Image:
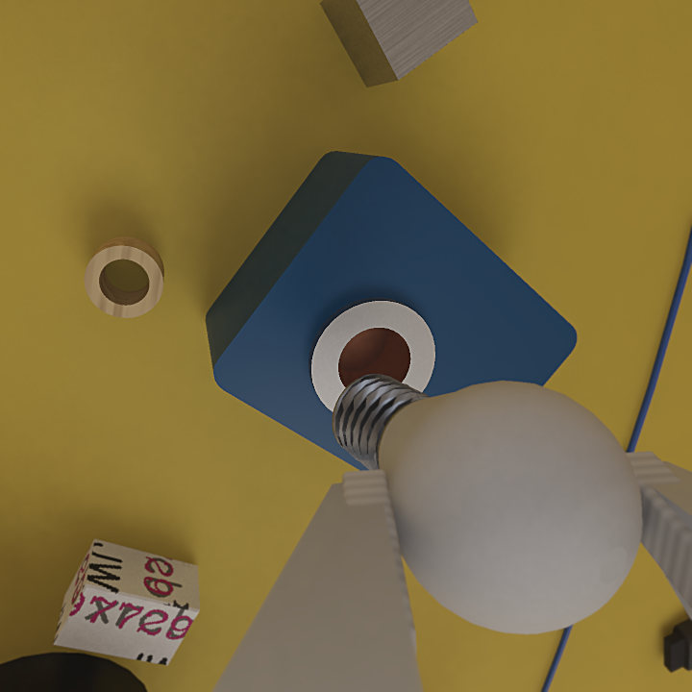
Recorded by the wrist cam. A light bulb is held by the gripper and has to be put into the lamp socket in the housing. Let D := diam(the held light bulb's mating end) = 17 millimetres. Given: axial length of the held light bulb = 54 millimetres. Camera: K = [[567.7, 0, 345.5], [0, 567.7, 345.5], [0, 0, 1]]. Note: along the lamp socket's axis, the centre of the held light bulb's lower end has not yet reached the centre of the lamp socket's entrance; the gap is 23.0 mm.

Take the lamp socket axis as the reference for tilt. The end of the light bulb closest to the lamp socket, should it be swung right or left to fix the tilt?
It should be swung right.
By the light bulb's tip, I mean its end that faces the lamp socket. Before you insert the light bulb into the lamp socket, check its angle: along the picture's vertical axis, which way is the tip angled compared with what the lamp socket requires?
Down
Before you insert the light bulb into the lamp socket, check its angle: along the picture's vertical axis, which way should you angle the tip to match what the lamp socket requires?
Up
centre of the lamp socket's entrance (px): (375,363)
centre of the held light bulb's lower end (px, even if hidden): (367,413)
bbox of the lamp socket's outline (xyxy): [338, 327, 410, 398]
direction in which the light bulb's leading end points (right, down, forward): [-0.50, -0.23, 0.84]
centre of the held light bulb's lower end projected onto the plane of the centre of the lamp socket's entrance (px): (337,369)
